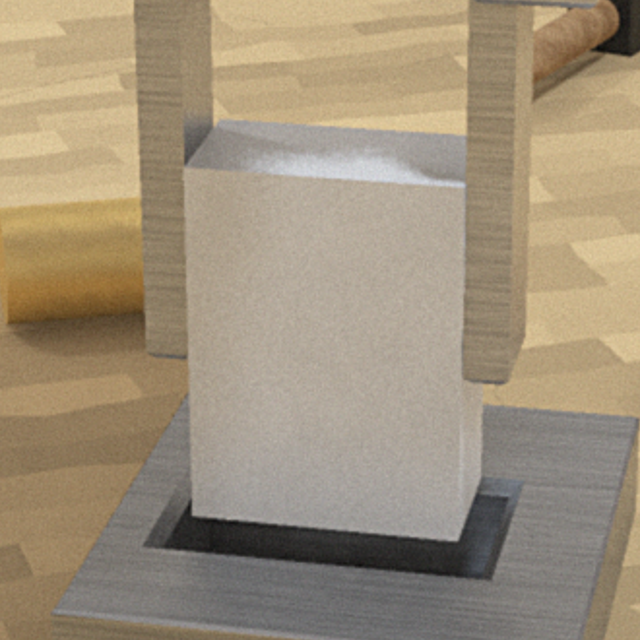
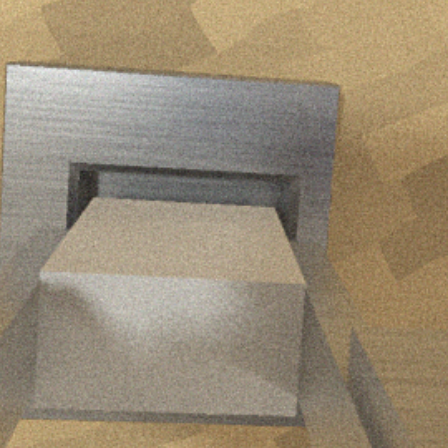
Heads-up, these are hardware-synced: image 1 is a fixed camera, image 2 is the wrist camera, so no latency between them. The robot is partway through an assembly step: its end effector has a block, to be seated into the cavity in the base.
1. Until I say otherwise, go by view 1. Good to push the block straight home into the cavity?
Yes. It's lined up and straight, so push it straight in.
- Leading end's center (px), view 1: [338, 497]
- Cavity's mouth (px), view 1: [337, 512]
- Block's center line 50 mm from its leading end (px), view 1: [338, 176]
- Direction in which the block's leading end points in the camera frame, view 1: [0.01, 0.90, 0.43]
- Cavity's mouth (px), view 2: [182, 241]
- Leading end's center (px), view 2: [182, 248]
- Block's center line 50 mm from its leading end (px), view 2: [171, 336]
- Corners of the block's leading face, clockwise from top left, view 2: [94, 197], [274, 207], [267, 298], [89, 290]
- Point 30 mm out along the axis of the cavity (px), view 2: [177, 284]
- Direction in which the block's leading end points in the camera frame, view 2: [-0.08, -0.09, 0.99]
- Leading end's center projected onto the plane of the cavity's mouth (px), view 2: [182, 246]
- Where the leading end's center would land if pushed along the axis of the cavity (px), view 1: [338, 509]

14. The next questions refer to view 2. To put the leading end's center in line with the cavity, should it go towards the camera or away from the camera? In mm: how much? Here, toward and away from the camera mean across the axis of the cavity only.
Towards, 1.2 mm

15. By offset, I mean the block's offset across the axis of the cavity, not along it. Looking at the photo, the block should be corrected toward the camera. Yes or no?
Yes
